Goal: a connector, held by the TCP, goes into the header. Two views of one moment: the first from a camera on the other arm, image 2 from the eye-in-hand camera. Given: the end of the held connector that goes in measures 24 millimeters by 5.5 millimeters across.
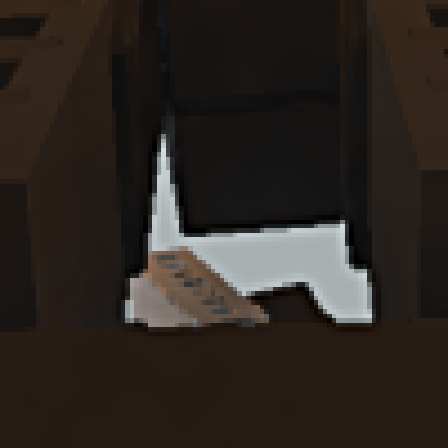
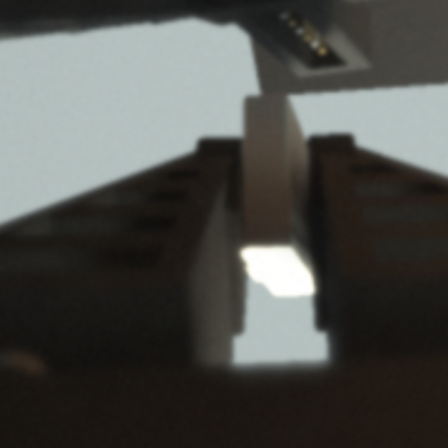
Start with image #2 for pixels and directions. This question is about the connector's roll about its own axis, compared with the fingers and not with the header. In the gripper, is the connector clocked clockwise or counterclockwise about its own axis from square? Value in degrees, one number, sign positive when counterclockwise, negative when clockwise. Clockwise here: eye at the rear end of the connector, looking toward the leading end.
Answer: 8
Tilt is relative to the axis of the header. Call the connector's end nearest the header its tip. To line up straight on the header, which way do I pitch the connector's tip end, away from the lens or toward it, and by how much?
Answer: Toward the lens, 7°
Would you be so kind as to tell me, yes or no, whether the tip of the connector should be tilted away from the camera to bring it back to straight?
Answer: No
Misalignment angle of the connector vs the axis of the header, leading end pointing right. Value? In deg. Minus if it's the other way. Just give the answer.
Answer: 1
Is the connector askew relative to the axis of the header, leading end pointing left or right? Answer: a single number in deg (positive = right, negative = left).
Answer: 1
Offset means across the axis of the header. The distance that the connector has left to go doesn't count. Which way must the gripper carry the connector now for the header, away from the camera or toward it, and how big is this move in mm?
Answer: Toward the camera, 4 mm.
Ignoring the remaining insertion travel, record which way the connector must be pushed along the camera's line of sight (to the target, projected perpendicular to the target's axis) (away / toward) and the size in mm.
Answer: Toward, 4 mm
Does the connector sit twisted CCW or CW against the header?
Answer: It sits twisted 11° CW.
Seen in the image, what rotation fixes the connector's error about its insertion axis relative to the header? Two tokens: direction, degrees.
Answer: anticlockwise 11
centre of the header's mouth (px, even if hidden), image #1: (242,165)
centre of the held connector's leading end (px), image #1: (192,282)
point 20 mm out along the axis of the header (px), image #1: (254,404)
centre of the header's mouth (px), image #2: (301,42)
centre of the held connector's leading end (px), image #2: (281,129)
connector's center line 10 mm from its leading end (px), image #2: (282,202)
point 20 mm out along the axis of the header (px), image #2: (307,195)
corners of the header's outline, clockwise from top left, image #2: (243,14), (290,7), (349,65), (309,70)
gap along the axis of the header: 10 mm
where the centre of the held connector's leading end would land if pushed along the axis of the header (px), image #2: (278,52)
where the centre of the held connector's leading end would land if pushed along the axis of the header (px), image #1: (185,157)
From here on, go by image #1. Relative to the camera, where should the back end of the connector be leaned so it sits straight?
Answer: Away from the camera
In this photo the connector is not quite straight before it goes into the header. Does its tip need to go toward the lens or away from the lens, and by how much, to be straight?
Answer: Toward the lens, 7°
